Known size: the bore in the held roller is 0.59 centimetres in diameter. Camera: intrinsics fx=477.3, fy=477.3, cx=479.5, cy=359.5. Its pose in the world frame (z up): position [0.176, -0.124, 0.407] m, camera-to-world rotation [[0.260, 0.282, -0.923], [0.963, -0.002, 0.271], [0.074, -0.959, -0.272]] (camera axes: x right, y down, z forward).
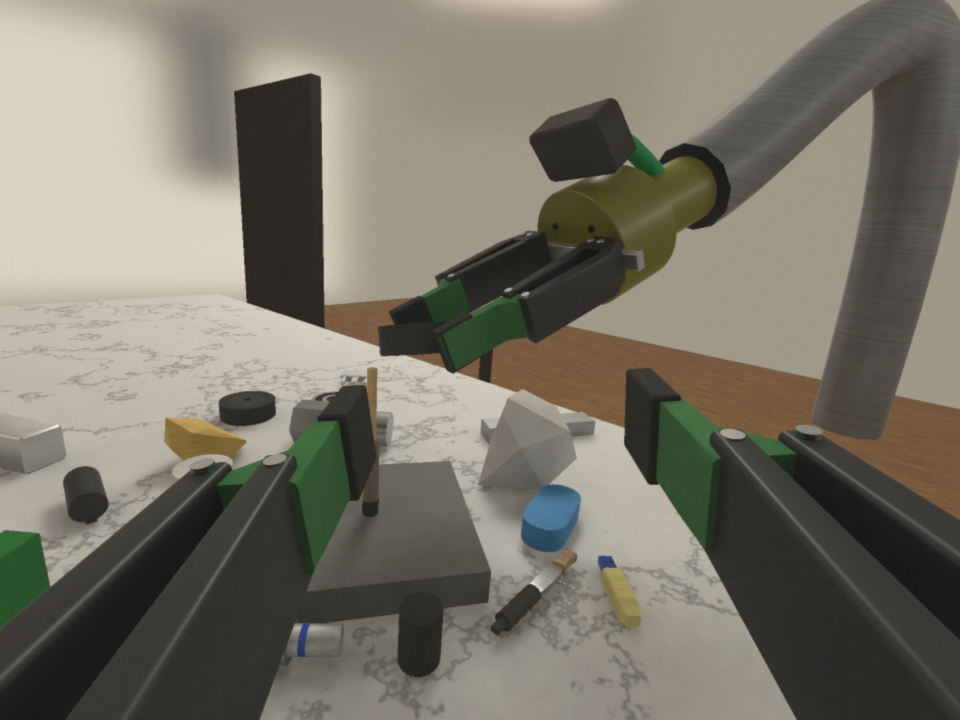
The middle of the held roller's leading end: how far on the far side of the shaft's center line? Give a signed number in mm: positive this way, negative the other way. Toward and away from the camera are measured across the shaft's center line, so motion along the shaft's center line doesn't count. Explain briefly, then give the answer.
Leading end at [422, 353], shaft at [372, 368]
Gap along the axis ≈ 7.0 mm
Pushed straight on, it lands at [422, 364]
Its miss has a component of 5.0 px to the far side
Scale that way ≈ 0.51 px/mm
Offset = 5.0 / 0.51 = 9.8 mm
Answer: +9.8
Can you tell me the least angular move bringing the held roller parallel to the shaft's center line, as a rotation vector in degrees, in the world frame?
[-4, 15, 0]
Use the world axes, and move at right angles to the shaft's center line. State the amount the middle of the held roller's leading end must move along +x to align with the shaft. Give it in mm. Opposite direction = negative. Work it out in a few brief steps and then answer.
Move right ≈ -28.2 mm, along [0.11, 0.99, 0.00]
Move to the far side ≈ -9.8 mm, along [-0.99, 0.11, 0.00]
x: -28.2 × 0.11 + -9.8 × -0.99 = 6.6 mm
Answer: +6.6
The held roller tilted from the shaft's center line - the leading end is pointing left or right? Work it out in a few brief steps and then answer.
Leading end at [422, 353]
10 mm back along its center line: [421, 336]
If it were straight, that would be at [423, 336]
The difference has a component of 1.7 px left
At about 1.73 px/mm, that's 1.7 / 1.73 = 1.0 mm
Its top leans asin(1.0 / 10) = 6° that way, so its leading end points right
Answer: right
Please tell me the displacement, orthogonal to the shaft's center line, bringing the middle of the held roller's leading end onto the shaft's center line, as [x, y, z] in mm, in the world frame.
[6.6, -29.1, 0.0]
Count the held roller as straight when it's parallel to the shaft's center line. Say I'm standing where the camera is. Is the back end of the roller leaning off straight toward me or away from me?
Away
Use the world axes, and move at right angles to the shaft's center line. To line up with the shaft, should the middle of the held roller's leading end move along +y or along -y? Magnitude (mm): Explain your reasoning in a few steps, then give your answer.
Move right ≈ -28.2 mm, along [0.11, 0.99, 0.00]
Move to the far side ≈ -9.8 mm, along [-0.99, 0.11, 0.00]
y: -28.2 × 0.99 + -9.8 × 0.11 = -29.0 mm
Answer: -y, 29.0 mm
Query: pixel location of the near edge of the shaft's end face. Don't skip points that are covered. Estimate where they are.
[372, 370]
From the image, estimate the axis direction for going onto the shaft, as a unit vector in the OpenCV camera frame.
[-0.07, 0.96, 0.27]
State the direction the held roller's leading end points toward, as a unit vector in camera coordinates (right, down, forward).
[0.06, 1.00, 0.04]
